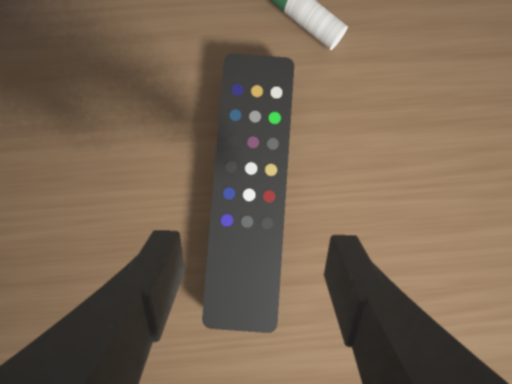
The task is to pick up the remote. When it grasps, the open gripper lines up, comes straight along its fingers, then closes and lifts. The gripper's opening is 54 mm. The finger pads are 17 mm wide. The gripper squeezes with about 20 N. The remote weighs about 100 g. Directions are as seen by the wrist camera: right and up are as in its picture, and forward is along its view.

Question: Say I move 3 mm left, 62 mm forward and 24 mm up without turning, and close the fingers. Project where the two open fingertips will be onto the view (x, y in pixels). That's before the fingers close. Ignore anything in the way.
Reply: [205, 190] and [293, 192]

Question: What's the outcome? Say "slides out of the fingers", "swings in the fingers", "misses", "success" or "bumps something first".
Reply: success

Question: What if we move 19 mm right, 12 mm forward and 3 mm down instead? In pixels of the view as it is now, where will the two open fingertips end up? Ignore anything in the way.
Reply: [234, 252] and [363, 255]

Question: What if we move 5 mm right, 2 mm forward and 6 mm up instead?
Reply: [197, 234] and [337, 237]

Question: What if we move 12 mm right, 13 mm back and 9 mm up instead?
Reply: [207, 233] and [372, 237]

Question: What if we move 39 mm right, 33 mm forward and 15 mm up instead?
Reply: [279, 207] and [387, 209]
